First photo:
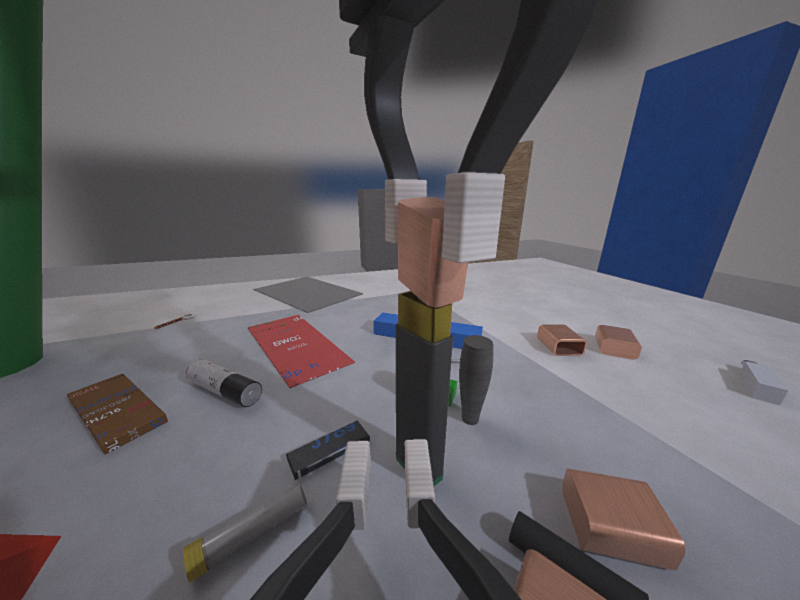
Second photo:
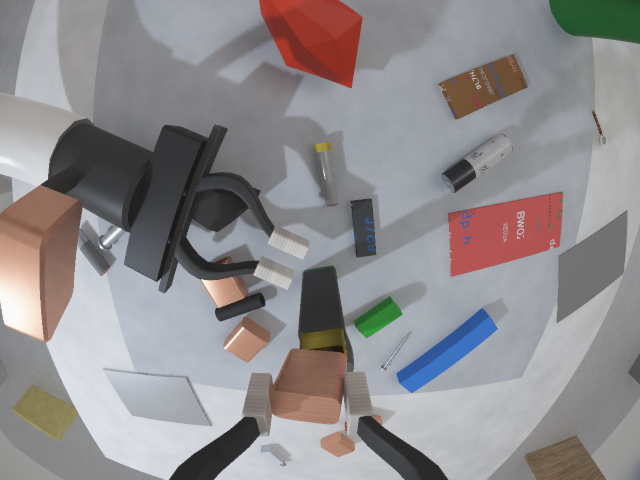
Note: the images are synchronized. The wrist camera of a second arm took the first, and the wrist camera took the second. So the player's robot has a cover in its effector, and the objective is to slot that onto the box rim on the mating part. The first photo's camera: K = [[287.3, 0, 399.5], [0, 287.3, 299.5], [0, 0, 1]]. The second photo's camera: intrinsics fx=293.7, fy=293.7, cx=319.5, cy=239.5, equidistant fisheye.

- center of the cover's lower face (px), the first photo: (428, 287)
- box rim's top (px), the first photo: (424, 298)
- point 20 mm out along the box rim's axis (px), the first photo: (425, 253)
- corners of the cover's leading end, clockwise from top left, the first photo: (394, 276), (426, 269), (467, 298), (431, 310)
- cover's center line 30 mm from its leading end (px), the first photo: (433, 215)
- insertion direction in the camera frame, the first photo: [0.00, 0.94, 0.34]
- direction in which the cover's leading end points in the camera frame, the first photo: [-0.01, 0.85, 0.53]
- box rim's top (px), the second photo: (323, 355)
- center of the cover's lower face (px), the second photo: (317, 363)
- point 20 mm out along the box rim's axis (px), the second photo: (324, 382)
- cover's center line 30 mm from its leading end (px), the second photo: (305, 403)
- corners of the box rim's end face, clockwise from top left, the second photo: (298, 350), (345, 343), (348, 360), (303, 366)
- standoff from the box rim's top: 6.1 mm
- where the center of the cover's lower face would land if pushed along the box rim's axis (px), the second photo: (317, 355)
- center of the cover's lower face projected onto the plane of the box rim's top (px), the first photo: (428, 300)
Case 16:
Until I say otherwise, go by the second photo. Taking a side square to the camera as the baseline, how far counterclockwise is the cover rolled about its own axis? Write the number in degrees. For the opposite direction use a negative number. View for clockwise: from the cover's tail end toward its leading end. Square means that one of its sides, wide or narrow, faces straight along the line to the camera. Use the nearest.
13.5
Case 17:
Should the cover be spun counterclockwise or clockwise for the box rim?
Counterclockwise
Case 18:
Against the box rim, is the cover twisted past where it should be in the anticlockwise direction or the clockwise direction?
clockwise
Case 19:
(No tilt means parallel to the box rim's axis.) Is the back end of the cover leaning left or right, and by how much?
Left, 10.5°
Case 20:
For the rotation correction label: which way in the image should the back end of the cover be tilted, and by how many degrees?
Right, 10.5°
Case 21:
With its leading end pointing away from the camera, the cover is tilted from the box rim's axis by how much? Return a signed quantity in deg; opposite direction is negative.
5.5
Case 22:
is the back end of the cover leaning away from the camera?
no
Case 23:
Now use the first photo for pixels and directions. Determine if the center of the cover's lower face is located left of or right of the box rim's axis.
right
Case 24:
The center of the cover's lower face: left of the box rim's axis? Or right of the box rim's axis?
right
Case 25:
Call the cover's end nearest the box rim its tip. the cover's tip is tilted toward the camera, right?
no
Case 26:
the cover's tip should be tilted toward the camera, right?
yes
